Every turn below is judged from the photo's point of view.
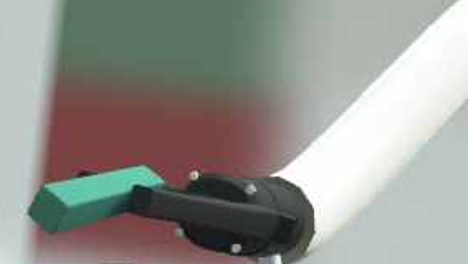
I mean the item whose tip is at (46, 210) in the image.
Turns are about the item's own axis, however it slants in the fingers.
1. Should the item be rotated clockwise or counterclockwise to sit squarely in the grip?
Counterclockwise
